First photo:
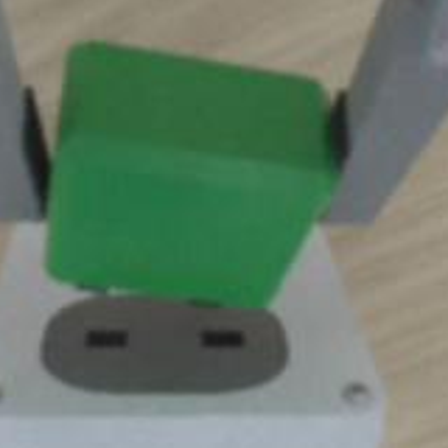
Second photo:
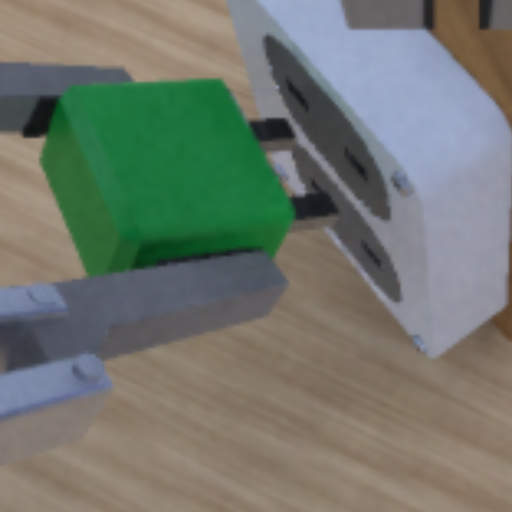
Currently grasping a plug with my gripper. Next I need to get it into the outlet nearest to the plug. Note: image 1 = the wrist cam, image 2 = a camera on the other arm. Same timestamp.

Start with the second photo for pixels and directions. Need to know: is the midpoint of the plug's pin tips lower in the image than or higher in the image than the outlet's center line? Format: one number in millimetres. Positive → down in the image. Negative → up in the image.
5.7

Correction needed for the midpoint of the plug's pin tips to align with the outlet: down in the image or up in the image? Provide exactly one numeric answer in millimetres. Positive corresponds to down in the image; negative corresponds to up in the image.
-5.7

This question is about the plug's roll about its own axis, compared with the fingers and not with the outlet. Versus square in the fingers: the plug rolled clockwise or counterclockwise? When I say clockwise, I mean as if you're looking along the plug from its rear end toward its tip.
Clockwise

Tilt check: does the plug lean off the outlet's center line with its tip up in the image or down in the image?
Down

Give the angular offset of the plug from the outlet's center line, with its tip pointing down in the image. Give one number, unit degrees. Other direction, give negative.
23

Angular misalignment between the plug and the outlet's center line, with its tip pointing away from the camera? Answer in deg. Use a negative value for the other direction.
23

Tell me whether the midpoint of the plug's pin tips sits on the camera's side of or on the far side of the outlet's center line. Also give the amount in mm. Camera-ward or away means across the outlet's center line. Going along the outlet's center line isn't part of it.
3.6 mm to the far side

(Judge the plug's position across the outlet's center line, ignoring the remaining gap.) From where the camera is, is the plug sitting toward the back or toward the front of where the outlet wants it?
back
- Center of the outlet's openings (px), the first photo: (165, 338)
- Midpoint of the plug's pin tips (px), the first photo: (148, 291)
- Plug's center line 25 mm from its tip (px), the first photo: (171, 215)
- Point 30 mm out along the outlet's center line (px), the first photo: (166, 190)
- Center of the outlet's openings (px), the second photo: (326, 129)
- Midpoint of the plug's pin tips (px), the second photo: (310, 170)
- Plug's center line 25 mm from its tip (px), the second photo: (206, 182)
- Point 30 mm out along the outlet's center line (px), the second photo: (207, 205)
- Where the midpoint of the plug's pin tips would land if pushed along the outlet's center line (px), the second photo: (337, 153)
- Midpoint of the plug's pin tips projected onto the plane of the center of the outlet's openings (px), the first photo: (148, 323)
